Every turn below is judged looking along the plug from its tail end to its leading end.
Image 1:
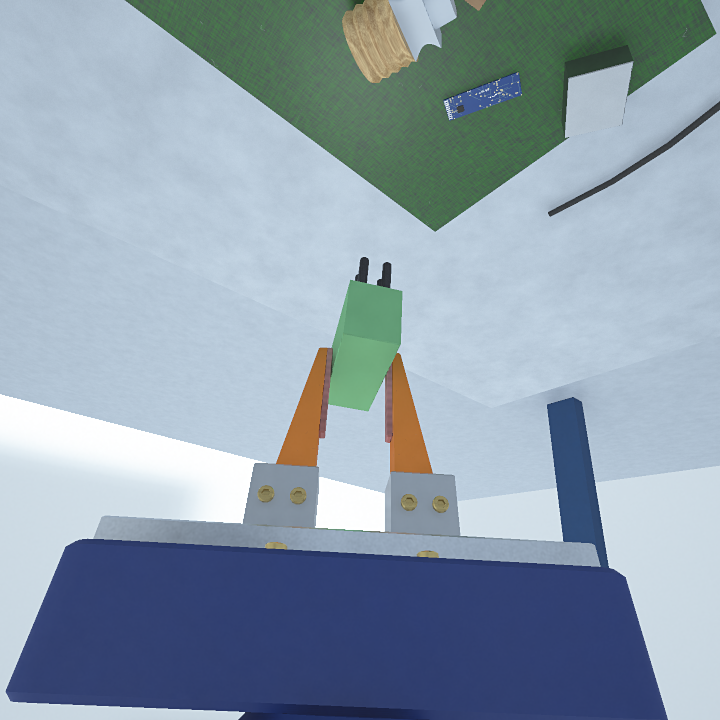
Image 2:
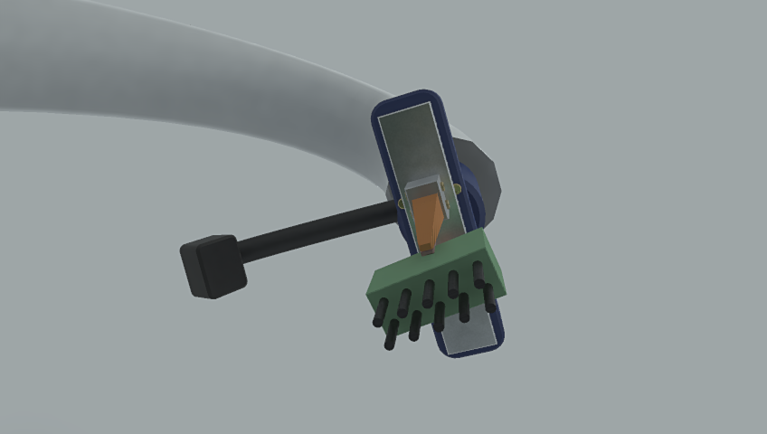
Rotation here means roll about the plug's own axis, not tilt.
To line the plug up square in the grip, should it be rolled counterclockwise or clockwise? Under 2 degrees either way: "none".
Counterclockwise
